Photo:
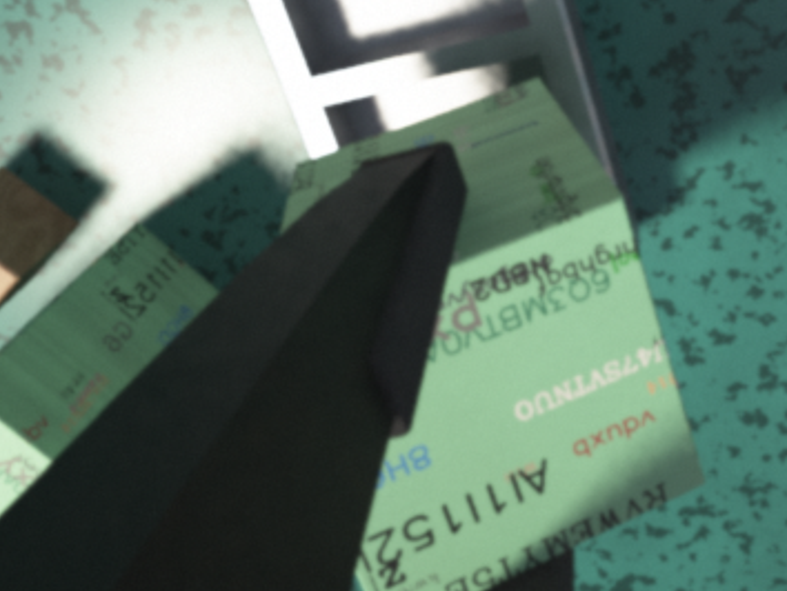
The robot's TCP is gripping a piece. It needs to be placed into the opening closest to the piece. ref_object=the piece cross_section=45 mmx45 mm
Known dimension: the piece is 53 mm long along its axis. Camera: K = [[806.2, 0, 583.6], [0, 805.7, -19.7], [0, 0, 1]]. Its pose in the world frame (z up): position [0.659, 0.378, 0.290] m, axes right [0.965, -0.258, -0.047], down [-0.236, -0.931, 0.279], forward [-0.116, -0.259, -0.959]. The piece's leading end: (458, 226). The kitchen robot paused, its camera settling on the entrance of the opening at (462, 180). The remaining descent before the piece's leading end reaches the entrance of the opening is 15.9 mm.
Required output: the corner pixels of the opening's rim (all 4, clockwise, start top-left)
(320, 105), (539, 54), (599, 253), (393, 295)

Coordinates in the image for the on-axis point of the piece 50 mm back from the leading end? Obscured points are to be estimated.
(499, 404)

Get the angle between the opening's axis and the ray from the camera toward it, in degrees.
32 degrees

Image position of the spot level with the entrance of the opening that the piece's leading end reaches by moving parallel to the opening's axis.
(473, 182)

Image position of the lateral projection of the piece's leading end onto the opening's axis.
(446, 224)

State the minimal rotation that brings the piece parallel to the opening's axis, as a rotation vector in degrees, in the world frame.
[2, -18, 0]

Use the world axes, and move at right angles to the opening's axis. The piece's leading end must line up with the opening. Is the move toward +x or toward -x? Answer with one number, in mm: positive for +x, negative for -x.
-2

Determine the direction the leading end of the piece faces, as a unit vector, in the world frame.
[-0.32, -0.03, -0.95]

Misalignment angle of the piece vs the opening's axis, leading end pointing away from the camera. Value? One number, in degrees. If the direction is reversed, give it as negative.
12

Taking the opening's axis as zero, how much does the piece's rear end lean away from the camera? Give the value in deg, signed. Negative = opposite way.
-12

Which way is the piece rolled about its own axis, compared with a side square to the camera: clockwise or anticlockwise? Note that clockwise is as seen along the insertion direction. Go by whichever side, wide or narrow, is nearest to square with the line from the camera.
anticlockwise

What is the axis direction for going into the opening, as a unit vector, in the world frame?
[0.00, 0.00, -1.00]
